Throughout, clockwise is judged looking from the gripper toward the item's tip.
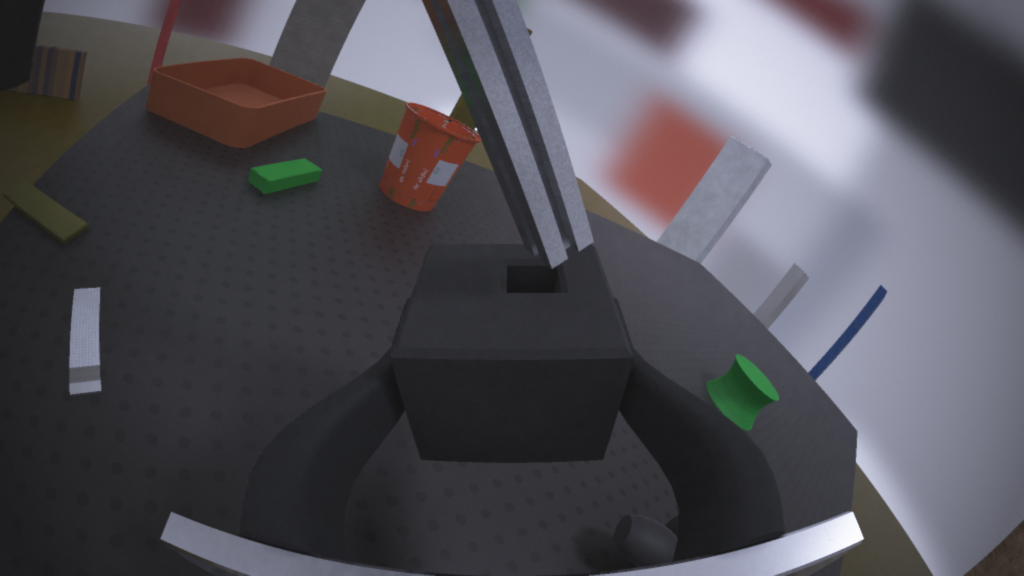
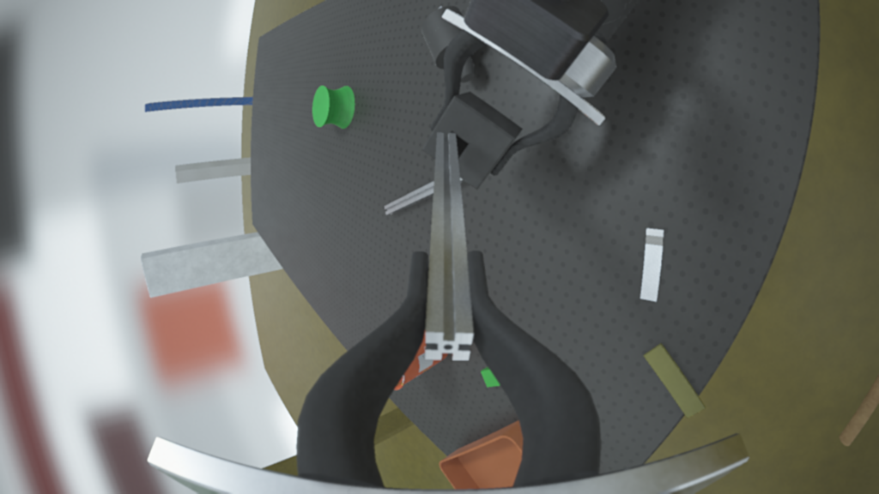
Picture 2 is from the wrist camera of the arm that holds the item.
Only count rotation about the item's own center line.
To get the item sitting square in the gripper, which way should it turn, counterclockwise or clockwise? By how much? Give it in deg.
4 degrees counterclockwise
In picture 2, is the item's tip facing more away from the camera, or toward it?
Away
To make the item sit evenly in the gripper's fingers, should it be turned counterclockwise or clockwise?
Counterclockwise
